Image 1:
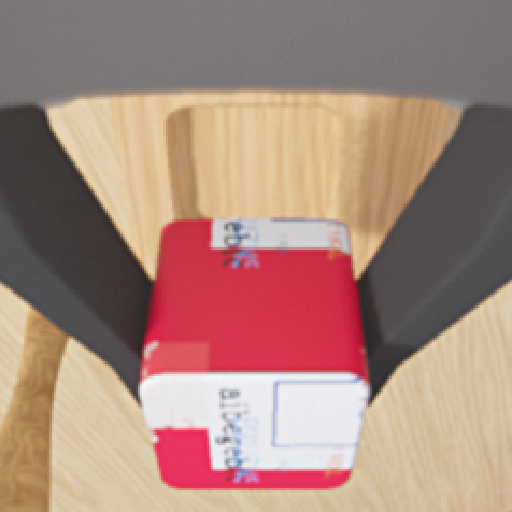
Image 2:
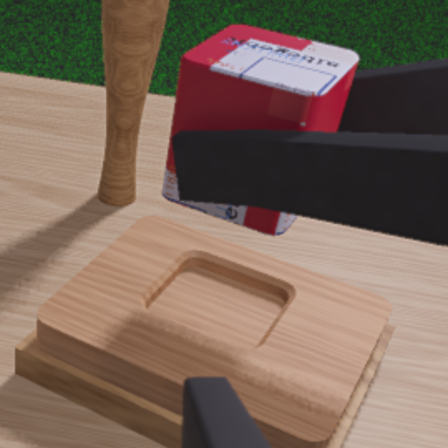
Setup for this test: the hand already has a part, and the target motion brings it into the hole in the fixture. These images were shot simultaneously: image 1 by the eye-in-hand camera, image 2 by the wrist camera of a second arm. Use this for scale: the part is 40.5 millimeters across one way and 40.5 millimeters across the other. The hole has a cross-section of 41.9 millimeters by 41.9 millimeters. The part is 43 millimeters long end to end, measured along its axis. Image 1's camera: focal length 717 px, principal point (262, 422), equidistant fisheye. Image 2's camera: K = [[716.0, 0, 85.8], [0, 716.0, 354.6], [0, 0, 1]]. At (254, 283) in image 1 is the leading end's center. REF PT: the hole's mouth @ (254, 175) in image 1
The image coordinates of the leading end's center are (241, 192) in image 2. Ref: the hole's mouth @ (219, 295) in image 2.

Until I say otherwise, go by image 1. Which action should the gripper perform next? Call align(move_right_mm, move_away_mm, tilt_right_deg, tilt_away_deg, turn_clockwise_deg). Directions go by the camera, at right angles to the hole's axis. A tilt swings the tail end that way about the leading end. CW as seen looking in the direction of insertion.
align(-0.1, -0.5, 0, 0, 0)
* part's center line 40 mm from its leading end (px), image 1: (255, 430)
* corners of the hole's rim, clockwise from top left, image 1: (170, 111), (338, 111), (326, 234), (182, 234)
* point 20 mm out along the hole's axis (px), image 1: (254, 223)
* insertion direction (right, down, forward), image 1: [-0.01, -0.83, 0.56]
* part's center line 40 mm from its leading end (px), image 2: (270, 65)
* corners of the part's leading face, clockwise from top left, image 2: (159, 197), (210, 152), (319, 186), (277, 239)
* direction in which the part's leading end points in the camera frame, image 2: [-0.06, 0.74, 0.67]
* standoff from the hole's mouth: 41.0 mm
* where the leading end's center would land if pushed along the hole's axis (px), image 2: (218, 295)
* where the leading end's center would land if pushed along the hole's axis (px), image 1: (254, 177)
